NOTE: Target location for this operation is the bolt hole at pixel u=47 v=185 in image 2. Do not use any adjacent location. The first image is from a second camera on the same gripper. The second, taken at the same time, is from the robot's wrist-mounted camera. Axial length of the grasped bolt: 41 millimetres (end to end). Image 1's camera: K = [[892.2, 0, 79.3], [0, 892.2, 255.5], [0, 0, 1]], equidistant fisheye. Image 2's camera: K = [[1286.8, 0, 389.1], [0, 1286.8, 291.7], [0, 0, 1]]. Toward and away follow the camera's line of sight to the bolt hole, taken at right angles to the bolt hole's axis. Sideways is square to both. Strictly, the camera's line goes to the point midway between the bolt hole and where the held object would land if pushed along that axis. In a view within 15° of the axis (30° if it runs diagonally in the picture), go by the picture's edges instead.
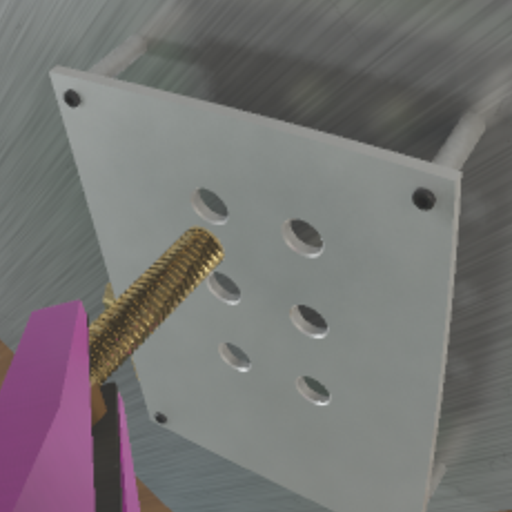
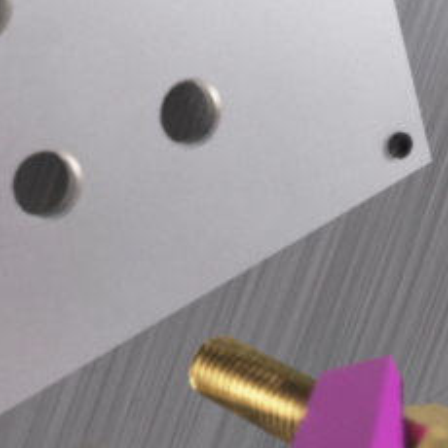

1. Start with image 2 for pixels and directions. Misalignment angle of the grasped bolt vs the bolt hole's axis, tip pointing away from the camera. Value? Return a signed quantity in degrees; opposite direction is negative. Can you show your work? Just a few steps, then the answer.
If it were straight, the grasped bolt would be seen about 37° from end-on
It's seen about 39° from end-on
Its tail end leans 39 - 37 = 2° away from the camera, so its tip points toward the camera
Answer: -2
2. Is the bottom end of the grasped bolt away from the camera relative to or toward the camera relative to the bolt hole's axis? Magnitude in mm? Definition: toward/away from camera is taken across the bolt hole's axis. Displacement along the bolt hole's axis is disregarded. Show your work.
Image 2: tip at (215,365), bolt hole at (47,185)
Image 1: tip at (206,244), bolt hole at (302,238)
Let g be the gap along the axis, d the offset away from image 2's camera, and s the offset downward in image 2
s ≈ 10.4 mm
In image 2 it looks 26.5 mm out along the axis: 0.46 g + 0.89 d - 0.06 s = 26.5
In image 1 it looks 10.8 mm out along the axis: 0.78 g - 0.23 d - 0.58 s = 10.8
Solving: g = 26.5 mm, d = 16.8 mm
Answer: Away, 16.8 mm
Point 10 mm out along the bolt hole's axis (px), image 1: (276,270)
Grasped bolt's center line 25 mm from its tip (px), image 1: (109,341)
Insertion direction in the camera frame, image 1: [0.63, -0.62, 0.47]
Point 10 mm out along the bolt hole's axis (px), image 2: (82,201)
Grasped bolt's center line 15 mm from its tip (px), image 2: (290,405)
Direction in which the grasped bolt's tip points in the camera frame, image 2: [-0.66, -0.25, 0.71]
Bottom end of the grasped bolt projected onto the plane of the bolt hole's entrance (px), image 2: (112,307)
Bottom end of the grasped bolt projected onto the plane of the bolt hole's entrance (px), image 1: (285,155)
